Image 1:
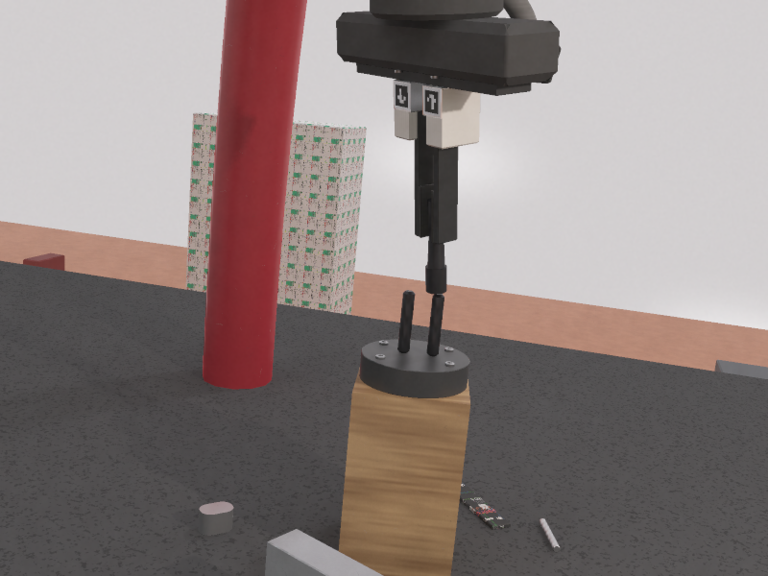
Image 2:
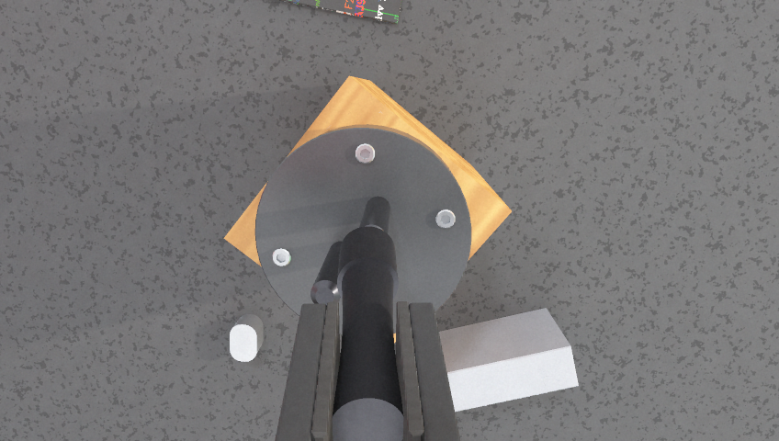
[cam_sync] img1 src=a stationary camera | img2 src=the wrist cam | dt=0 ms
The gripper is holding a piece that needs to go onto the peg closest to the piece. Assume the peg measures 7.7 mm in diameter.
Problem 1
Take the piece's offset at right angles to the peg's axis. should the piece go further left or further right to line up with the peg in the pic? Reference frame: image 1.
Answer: further right

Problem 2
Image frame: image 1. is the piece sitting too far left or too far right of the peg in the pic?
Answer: too far left

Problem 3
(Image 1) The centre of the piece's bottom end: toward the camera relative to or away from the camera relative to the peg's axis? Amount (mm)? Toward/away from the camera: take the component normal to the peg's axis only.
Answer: 0.6 mm toward

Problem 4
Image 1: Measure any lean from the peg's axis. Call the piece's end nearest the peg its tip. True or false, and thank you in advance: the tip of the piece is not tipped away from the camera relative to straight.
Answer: False

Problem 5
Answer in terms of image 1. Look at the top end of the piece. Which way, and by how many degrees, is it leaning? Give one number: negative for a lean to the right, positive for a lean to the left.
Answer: +5°

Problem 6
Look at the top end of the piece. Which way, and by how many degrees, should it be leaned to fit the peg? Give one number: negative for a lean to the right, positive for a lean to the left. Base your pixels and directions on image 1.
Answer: -5°
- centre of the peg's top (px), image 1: [438, 293]
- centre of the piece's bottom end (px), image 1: [436, 290]
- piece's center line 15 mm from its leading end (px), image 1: [436, 268]
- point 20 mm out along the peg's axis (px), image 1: [442, 262]
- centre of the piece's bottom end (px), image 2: [367, 250]
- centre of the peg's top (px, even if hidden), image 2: [371, 241]
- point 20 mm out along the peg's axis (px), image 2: [365, 266]
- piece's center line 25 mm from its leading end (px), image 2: [367, 306]
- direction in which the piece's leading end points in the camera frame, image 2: [-0.04, -0.40, 0.92]
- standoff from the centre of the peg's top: 2.0 mm
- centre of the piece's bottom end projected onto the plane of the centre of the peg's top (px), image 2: [368, 248]
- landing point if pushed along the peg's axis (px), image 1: [435, 293]
